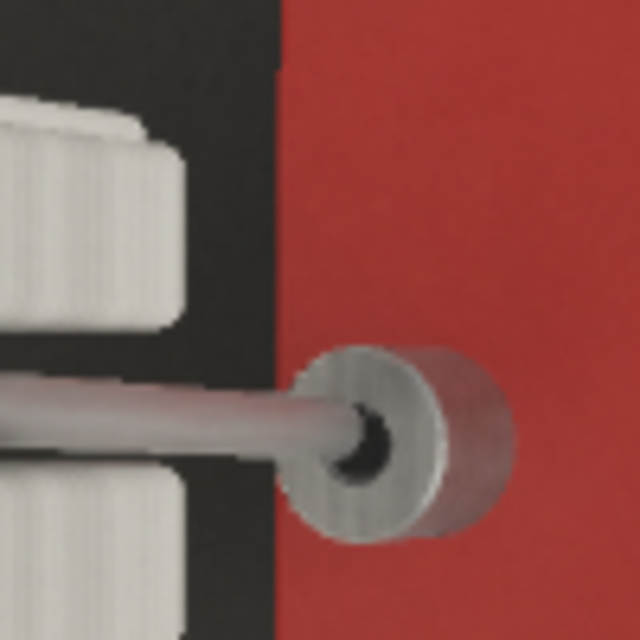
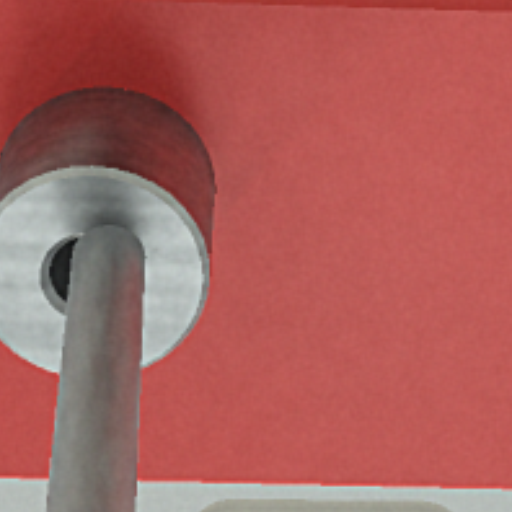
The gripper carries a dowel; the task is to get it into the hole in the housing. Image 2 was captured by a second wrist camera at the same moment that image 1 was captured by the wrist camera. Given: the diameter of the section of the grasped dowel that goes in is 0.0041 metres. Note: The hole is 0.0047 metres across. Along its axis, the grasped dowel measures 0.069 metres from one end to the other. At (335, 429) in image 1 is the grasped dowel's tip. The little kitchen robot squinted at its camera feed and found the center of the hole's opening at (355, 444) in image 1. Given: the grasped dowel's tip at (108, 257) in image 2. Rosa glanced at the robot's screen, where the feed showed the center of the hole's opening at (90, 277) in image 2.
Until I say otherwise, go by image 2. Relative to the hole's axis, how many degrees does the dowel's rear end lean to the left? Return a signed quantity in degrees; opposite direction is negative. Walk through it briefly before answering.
Tip at (108, 257)
20 mm back along its center line: (93, 478)
If it were straight, that would be at (76, 468)
The difference has a component of 18.2 px to the right
At about 21.54 px/mm, that's 18.2 / 21.54 = 0.8 mm
Its rear end leans asin(0.8 / 20) = 2° that way, so its tip points to the left
=> -2
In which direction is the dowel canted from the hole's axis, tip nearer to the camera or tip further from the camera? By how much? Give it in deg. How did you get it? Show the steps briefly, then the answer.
Tip at (108, 257)
20 mm back along its center line: (93, 478)
If it were straight, that would be at (76, 468)
The difference has a component of 8.7 px further from the camera
At about 18.53 px/mm, that's 8.7 / 18.53 = 0.5 mm
Its rear end leans asin(0.5 / 20) = 1° that way, so its tip points nearer to the camera
=> Nearer, 1 degree
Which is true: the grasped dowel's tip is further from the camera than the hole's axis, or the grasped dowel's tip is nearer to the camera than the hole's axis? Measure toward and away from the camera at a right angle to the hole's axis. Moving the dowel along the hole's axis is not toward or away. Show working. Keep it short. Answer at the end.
Image 2: tip at (108, 257), hole at (90, 277)
Image 1: tip at (335, 429), hole at (355, 444)
Let g be the gap along the axis, d the offset away from image 2's camera, and s the offset to the right in image 2
s ≈ 0.8 mm
In image 2 it looks -1.2 mm out along the axis: 0.49 g + 0.87 d - 0.01 s = -1.2
In image 1 it looks 1.3 mm out along the axis: 0.48 g - 0.86 d - 0.16 s = 1.3
Solving: g = 0.3 mm, d = -1.5 mm
=> Nearer
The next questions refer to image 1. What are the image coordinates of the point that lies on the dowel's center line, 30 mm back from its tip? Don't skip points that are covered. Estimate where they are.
(94, 415)
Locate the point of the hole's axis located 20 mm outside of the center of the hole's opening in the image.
(196, 450)
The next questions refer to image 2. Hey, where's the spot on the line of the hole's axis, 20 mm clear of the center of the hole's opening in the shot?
(54, 490)
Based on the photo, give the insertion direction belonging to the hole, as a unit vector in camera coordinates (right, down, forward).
[-0.02, -0.30, 0.95]
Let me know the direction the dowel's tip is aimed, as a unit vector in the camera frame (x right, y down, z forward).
[-0.06, -0.33, 0.94]
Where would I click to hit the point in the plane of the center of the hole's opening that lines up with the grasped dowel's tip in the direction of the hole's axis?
(109, 255)
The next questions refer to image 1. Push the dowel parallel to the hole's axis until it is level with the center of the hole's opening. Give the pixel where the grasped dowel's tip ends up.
(337, 429)
